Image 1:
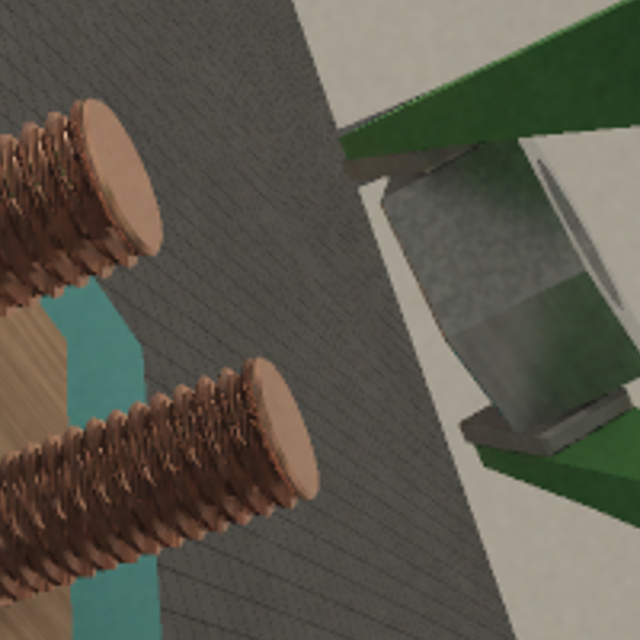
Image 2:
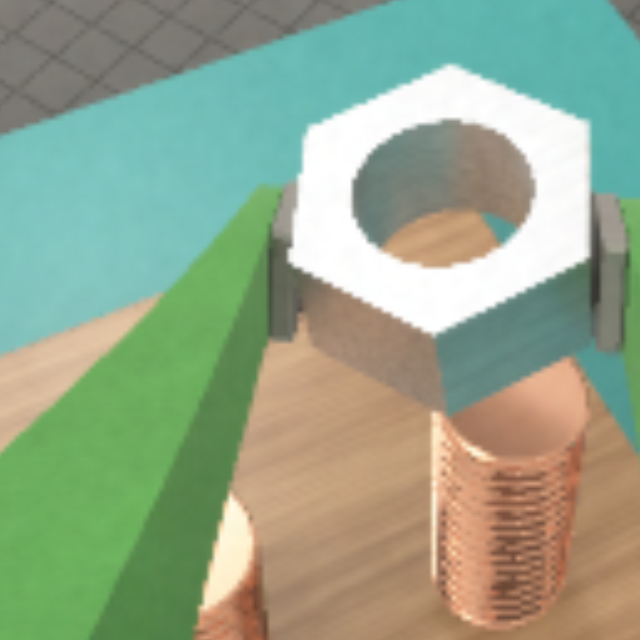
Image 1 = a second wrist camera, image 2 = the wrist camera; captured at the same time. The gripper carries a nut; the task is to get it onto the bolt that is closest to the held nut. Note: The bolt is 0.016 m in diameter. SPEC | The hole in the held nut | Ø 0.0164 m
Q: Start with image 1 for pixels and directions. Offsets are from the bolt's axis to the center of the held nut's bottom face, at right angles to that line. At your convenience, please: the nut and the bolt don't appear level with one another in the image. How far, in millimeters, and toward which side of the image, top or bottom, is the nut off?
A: Toward the top, 6.2 mm

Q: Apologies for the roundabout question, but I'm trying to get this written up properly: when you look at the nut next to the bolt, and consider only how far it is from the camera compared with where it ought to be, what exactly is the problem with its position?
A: It's too close to the camera

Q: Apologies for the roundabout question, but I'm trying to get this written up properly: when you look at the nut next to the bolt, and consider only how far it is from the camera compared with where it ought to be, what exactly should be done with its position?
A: Move it farther from the camera

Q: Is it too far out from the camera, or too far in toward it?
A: Too far in toward the camera, 1.5 mm.

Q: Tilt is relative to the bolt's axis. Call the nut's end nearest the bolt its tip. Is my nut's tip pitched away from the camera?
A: Yes.

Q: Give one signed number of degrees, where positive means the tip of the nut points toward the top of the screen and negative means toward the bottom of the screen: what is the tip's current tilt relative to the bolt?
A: -6
